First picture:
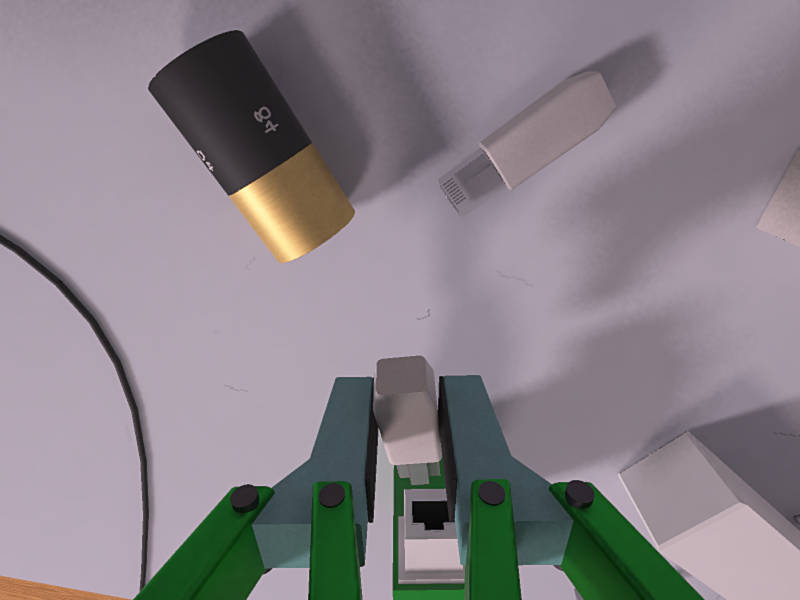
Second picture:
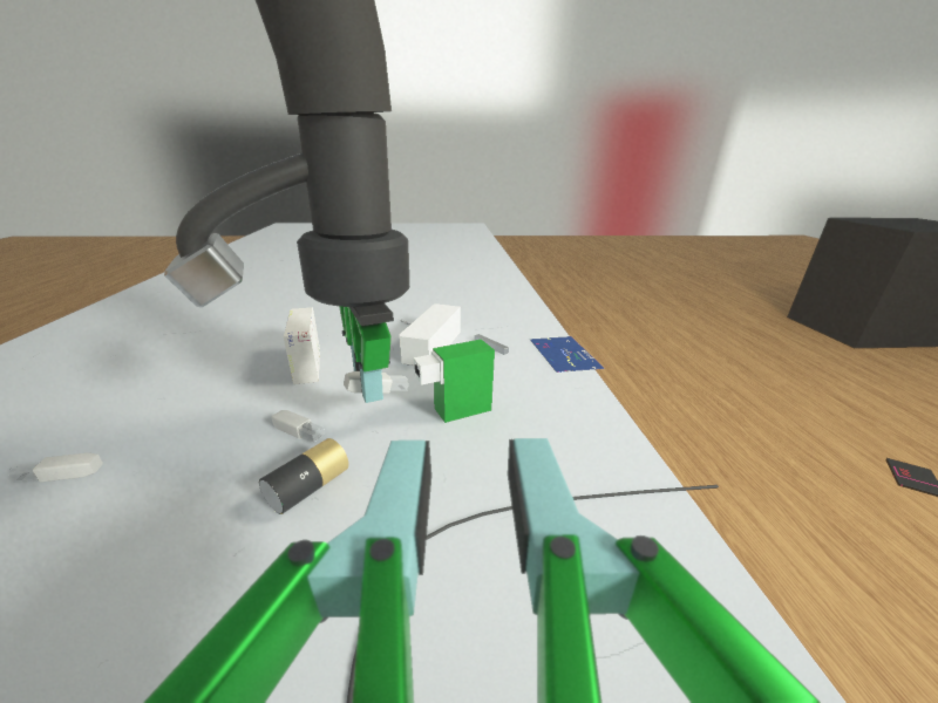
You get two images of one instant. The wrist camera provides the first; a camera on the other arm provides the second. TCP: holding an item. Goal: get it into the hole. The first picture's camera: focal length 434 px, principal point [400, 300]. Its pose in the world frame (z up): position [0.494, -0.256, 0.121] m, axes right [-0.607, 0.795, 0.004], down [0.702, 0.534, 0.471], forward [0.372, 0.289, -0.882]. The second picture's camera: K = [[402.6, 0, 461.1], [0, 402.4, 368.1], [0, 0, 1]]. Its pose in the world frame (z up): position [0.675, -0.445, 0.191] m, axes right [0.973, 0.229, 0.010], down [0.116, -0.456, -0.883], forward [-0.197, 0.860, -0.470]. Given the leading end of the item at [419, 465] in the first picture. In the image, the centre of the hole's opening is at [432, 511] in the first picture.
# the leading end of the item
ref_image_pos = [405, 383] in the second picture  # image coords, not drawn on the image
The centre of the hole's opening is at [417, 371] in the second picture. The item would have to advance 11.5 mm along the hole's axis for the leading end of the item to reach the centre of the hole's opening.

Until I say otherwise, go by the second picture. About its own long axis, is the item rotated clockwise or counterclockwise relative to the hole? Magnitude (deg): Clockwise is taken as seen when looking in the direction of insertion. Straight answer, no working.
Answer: Clockwise, 0.1°

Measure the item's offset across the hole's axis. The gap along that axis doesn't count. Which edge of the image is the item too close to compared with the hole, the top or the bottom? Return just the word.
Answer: bottom

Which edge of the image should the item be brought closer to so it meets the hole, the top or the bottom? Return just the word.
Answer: top

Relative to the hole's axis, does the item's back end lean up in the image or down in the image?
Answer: Up

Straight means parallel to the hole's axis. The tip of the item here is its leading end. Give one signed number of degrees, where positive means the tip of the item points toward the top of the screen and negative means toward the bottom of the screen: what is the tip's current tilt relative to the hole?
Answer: -12.4

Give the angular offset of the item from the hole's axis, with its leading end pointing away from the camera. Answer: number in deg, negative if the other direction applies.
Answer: 14.3

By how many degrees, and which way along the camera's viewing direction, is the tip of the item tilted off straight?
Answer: 14.3° away from the camera
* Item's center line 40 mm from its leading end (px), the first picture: [404, 392]
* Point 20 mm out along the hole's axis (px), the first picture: [434, 463]
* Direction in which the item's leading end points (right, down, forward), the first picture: [0.12, 0.69, 0.72]
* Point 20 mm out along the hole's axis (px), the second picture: [392, 376]
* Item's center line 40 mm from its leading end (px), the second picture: [356, 382]
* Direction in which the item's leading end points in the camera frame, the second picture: [0.81, 0.05, 0.58]
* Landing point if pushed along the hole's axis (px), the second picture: [419, 380]
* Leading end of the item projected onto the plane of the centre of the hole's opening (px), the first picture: [419, 492]

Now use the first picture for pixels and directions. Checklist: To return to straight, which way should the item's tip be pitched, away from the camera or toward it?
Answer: The tip should be pitched 18.4° toward the camera.

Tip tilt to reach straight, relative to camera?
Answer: 18.4° toward the camera.
